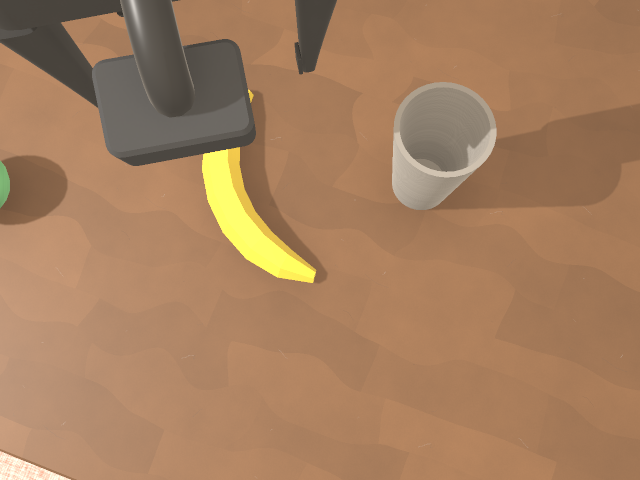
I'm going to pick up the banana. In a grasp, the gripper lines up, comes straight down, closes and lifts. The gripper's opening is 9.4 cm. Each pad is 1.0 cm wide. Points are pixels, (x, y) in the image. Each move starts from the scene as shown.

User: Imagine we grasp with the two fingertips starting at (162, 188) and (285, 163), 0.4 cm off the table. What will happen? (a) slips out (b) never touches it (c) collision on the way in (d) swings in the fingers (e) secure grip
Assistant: e

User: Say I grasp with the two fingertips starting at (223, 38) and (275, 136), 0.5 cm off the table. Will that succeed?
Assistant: No

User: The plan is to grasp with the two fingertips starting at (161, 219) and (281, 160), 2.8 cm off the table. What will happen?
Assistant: The fingers miss it, and close on air.

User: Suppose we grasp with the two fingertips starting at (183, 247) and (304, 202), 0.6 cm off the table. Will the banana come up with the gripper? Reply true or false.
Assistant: true

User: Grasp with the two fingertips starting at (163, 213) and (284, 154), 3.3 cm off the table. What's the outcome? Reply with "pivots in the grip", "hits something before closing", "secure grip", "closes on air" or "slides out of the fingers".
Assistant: closes on air

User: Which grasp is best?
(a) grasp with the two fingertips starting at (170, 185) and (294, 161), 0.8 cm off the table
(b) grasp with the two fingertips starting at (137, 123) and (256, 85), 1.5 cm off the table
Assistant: (a)
